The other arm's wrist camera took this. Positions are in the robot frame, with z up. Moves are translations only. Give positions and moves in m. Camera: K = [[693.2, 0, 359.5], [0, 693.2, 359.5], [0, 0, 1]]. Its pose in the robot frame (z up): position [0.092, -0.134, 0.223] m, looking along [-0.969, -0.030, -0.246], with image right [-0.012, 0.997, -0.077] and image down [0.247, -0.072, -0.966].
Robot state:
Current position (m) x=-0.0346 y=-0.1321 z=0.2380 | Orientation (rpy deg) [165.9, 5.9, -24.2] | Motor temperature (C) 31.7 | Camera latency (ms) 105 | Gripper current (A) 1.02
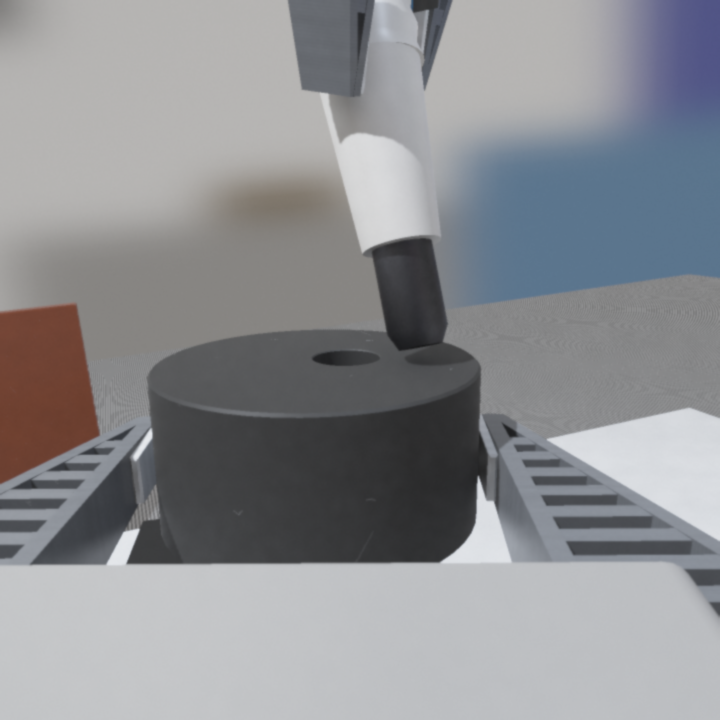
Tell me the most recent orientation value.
[165.9, 5.9, -24.2]
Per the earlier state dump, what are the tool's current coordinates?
x=-0.0346 y=-0.1321 z=0.2380
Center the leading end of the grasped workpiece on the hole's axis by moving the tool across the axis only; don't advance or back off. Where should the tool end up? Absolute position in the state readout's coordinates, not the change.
x=-0.0391 y=-0.1445 z=0.2388
